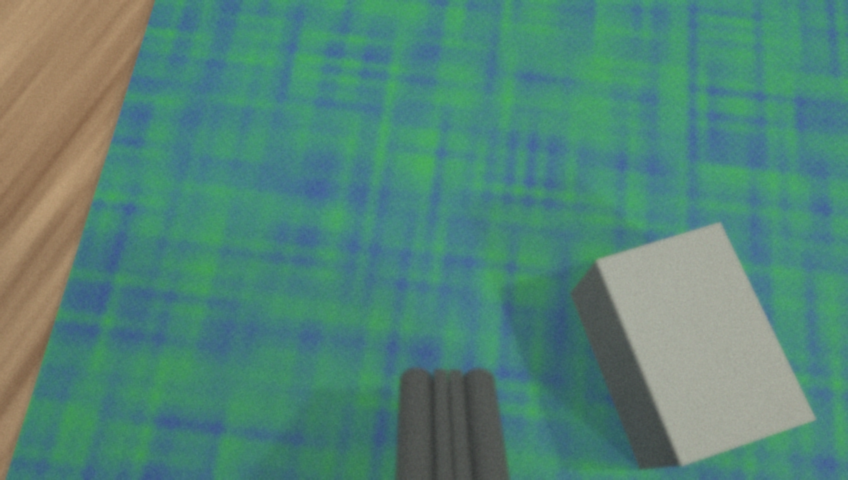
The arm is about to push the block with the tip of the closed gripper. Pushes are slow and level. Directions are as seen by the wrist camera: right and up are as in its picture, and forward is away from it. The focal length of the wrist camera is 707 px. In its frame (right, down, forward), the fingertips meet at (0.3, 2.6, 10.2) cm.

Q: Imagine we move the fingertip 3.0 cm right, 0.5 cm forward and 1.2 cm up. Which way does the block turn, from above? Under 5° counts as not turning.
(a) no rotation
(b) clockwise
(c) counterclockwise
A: b

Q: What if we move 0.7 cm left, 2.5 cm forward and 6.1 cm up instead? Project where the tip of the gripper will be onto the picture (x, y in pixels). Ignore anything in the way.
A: (401, 45)

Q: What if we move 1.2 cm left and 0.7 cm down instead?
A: (359, 467)
